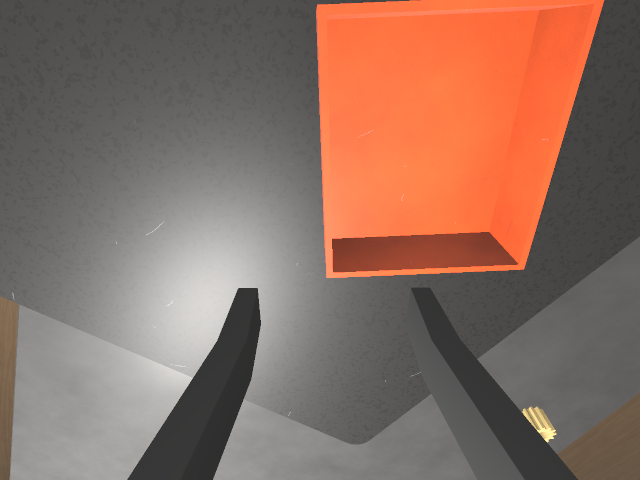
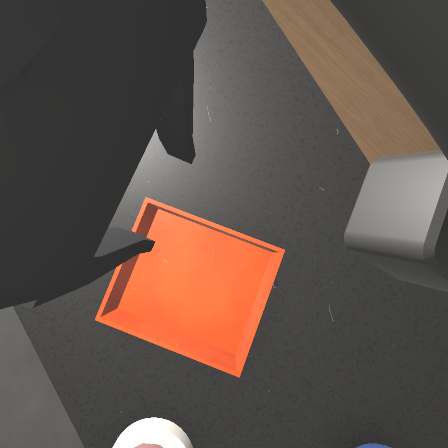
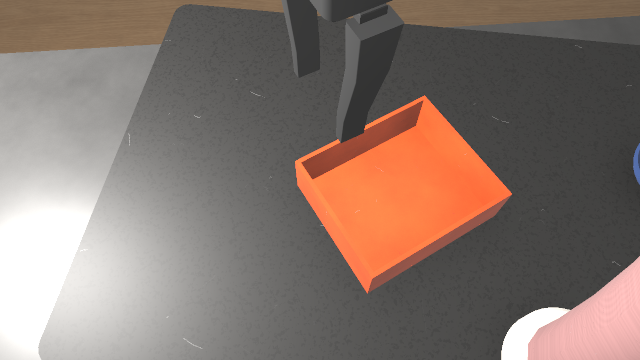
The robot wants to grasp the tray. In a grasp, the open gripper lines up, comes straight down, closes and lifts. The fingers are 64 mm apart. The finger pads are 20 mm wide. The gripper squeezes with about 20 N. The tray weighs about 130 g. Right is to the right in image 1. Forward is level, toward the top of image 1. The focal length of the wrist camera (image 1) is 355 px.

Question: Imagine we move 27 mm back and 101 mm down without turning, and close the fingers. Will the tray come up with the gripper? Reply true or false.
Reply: false

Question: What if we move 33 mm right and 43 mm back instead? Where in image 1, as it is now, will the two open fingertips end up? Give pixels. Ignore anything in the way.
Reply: (333, 373) and (463, 372)

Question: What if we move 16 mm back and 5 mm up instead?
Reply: (261, 343) and (406, 342)

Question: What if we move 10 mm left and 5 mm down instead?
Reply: (239, 299) and (383, 299)

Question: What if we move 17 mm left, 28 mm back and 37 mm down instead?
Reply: (242, 302) and (356, 302)

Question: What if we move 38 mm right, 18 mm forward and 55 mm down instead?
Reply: (339, 212) and (457, 212)

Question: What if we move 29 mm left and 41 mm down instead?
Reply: (213, 256) and (334, 256)

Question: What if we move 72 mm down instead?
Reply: (274, 228) and (379, 228)

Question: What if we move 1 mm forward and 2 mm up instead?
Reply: (258, 308) and (409, 307)
